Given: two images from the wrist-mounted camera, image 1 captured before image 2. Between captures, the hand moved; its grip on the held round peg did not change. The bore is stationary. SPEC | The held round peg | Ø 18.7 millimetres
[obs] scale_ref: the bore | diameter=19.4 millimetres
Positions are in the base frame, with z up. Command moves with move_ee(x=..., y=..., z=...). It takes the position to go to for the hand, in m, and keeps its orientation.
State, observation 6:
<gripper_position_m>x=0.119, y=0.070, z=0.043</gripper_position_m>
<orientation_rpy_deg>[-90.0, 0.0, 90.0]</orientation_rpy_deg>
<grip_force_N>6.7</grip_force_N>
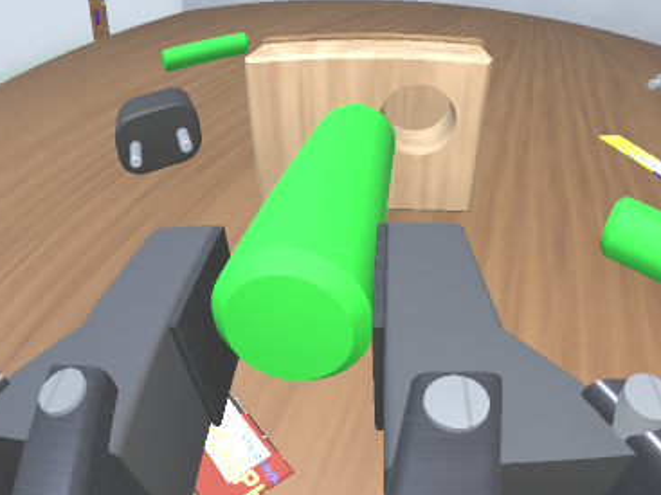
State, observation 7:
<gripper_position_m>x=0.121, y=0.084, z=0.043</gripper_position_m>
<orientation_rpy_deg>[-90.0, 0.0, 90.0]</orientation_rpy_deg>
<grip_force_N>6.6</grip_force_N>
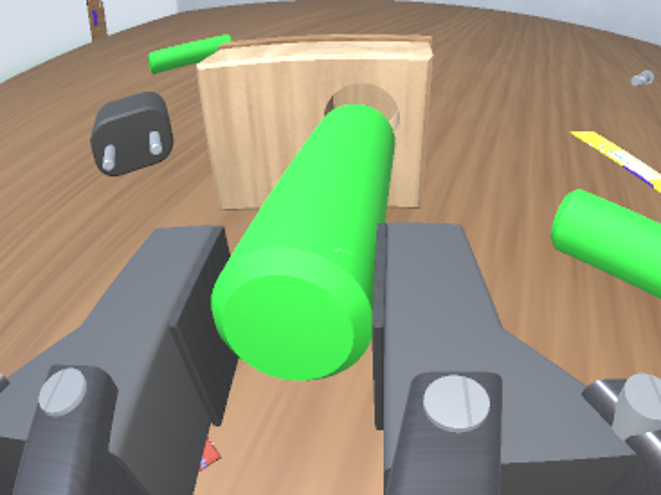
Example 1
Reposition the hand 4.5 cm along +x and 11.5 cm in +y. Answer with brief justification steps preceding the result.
Now at x=0.121, y=0.084, z=0.043
Move by x=0.045, y=0.115, z=0.000
x: 0.121 + 0.045 = 0.166
y: 0.084 + 0.115 = 0.199
z: 0.043 + 0.000 = 0.043
=> move_ee(x=0.166, y=0.199, z=0.043)

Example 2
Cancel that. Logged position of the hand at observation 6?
x=0.119, y=0.070, z=0.043
